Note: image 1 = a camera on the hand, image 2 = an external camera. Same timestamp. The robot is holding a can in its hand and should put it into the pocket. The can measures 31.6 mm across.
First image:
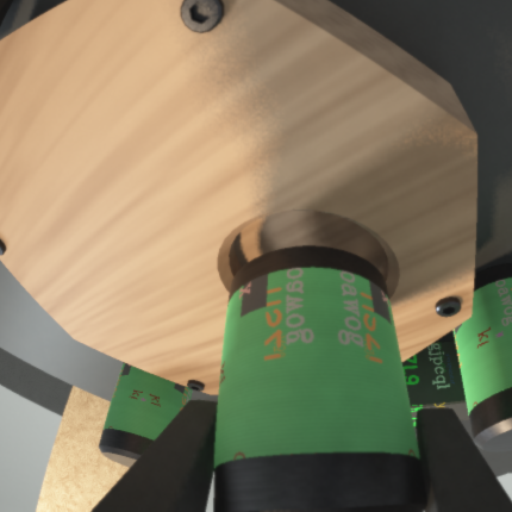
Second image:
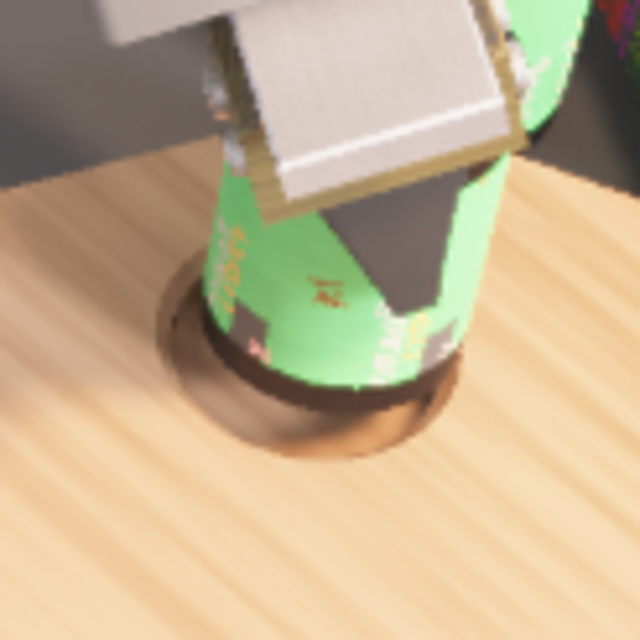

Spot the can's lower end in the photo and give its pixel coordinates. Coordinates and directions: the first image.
[308, 291]

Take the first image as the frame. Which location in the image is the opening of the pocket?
[307, 278]

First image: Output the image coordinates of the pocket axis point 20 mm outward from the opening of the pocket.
[300, 367]

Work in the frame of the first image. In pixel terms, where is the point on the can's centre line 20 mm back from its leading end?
[312, 381]

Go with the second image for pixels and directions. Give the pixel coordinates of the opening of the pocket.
[308, 340]

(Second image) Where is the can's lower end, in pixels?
[329, 330]

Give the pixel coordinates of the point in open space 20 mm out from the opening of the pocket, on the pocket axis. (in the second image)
[333, 233]

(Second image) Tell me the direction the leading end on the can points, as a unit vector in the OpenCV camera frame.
[0.00, 0.65, 0.76]

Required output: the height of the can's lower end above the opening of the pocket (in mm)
1

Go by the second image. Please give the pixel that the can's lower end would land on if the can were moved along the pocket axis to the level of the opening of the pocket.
[327, 337]

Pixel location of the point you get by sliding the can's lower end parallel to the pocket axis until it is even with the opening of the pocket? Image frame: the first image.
[308, 286]
